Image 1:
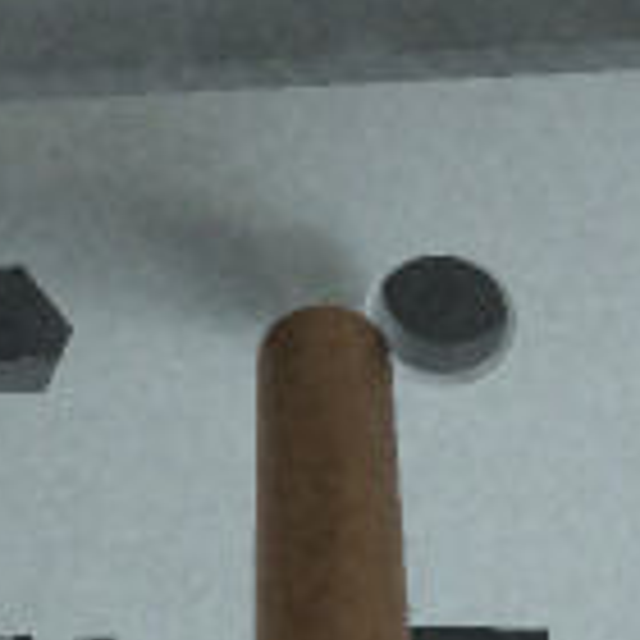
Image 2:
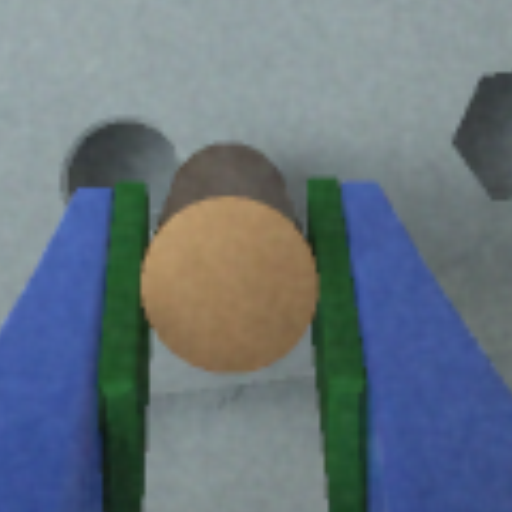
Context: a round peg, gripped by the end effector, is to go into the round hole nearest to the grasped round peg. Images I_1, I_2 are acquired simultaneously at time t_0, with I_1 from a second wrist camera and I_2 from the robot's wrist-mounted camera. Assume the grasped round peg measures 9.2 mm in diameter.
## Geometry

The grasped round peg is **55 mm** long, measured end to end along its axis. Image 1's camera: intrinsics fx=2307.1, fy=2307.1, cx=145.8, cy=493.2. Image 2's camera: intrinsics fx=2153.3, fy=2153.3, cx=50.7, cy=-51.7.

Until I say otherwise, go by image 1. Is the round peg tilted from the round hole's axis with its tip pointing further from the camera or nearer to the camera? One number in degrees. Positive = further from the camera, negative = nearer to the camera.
-5
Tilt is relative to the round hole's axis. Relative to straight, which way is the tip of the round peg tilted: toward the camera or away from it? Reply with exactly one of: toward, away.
toward
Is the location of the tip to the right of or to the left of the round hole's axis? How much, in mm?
7.0 mm left
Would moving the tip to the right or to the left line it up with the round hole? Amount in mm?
7.0 mm right
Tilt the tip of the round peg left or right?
Right
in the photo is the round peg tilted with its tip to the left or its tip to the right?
left
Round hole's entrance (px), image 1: (438, 320)
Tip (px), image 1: (324, 360)
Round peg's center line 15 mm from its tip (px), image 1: (327, 499)
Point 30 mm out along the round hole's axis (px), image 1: (389, 552)
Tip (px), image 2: (228, 201)
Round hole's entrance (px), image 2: (126, 180)
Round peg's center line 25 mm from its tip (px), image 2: (228, 231)
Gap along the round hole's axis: 7.5 mm
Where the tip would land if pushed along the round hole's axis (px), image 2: (213, 182)
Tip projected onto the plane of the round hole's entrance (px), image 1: (338, 310)
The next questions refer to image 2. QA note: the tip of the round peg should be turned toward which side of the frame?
Left
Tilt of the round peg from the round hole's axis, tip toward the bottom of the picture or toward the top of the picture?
Down
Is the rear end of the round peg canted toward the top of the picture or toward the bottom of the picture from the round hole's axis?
Up
